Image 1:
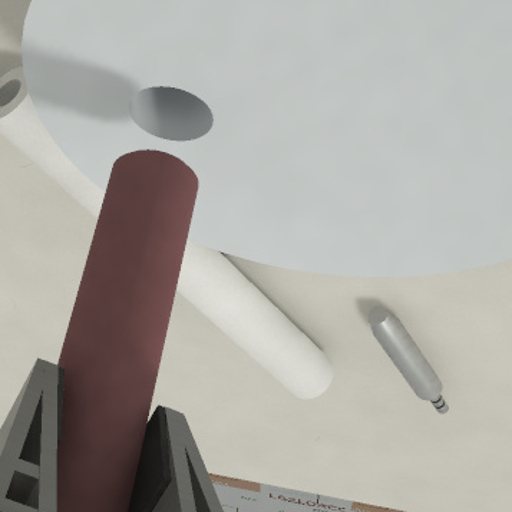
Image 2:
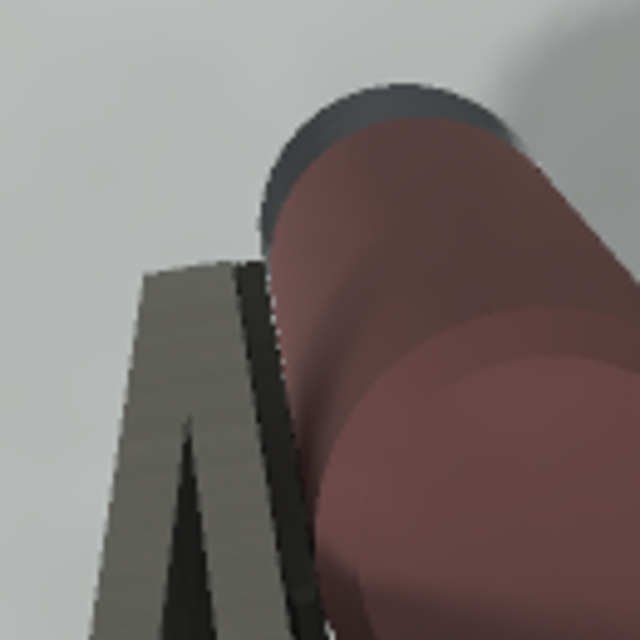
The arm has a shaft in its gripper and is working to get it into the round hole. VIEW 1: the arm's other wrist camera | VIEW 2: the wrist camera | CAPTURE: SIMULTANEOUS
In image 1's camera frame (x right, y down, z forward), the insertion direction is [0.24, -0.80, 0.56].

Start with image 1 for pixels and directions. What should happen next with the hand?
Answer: It's lined up and straight, so push it straight in.
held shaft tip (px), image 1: [156, 171]
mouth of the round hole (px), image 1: [170, 114]
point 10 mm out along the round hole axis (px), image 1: [158, 161]
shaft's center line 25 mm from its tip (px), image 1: [123, 305]
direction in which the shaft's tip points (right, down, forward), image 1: [0.24, -0.79, 0.56]
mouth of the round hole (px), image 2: [407, 233]
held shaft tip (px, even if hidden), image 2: [424, 270]
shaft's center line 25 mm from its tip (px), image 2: [466, 361]
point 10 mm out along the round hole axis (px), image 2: [420, 261]
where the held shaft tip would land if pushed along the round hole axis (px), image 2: [408, 236]
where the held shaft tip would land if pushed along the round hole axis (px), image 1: [170, 114]
